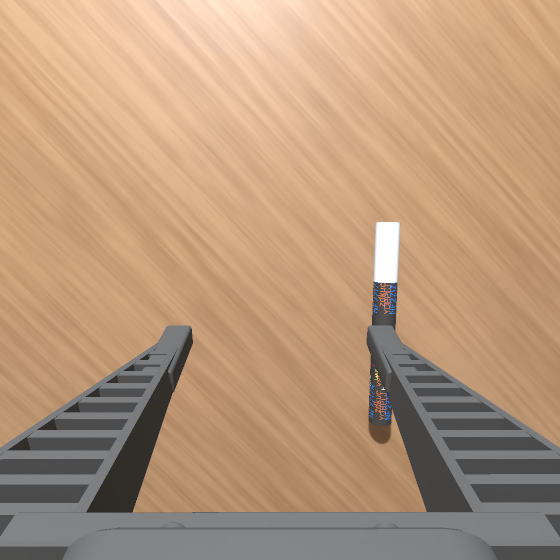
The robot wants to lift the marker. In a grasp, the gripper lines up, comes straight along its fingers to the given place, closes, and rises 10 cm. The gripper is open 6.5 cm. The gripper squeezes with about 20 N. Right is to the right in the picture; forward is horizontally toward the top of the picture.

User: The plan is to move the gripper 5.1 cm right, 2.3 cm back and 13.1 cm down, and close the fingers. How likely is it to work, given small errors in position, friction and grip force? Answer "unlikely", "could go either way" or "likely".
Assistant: likely
